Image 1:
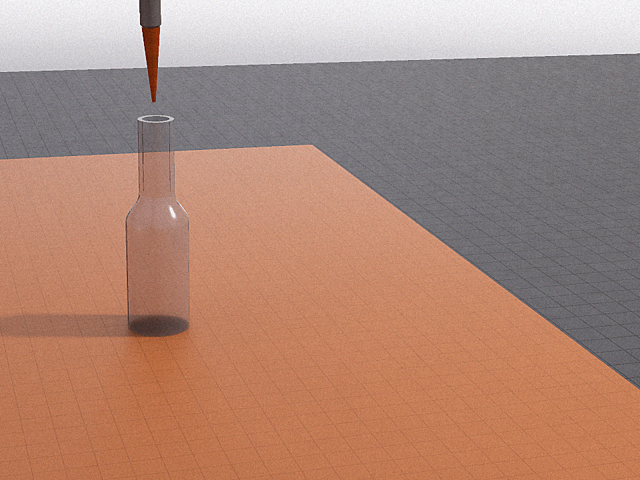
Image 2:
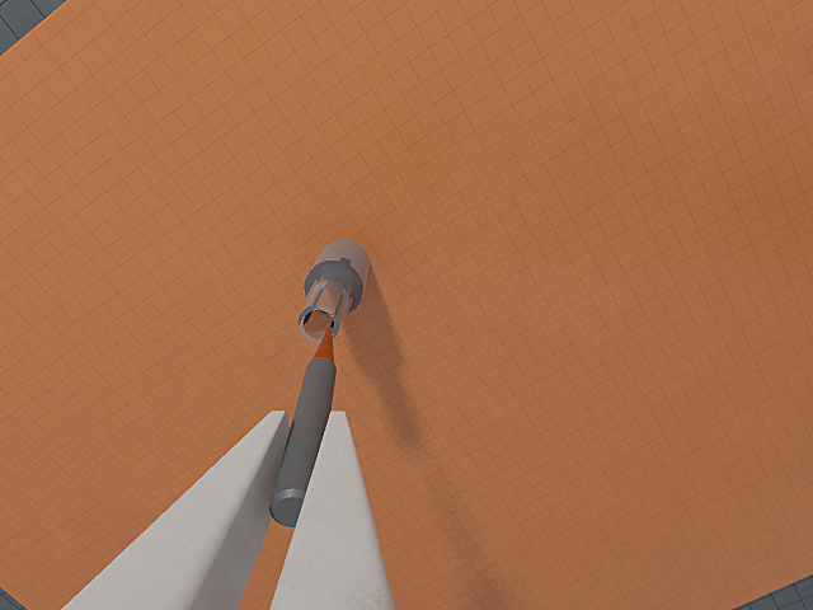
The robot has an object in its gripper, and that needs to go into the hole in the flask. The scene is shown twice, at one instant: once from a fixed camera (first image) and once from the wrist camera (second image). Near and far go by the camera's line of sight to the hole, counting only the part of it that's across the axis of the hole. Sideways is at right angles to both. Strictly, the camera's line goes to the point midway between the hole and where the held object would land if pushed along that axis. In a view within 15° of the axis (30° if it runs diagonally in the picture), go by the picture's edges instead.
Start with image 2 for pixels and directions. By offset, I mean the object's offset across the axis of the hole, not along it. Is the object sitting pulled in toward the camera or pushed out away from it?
Pulled in toward the camera, 3 mm.
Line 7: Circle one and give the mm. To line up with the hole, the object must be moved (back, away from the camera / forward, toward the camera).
Back, away from the camera, 3 mm
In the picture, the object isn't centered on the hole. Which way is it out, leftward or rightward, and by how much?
Rightward, 4 mm
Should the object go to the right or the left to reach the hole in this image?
The left
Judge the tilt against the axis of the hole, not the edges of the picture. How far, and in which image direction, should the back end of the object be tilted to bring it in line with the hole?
3.1° to the left
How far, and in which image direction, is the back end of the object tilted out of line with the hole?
3.1° to the right
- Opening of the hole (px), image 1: (155, 118)
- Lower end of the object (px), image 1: (153, 102)
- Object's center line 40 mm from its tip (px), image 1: (150, 6)
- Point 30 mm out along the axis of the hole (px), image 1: (154, 48)
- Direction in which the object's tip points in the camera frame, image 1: [0.00, 0.94, 0.34]
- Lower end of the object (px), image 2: (329, 329)
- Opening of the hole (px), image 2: (318, 324)
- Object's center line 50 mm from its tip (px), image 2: (315, 400)
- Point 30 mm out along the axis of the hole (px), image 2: (304, 359)
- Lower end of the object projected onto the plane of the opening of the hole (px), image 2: (332, 321)
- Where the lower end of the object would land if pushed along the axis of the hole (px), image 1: (154, 121)
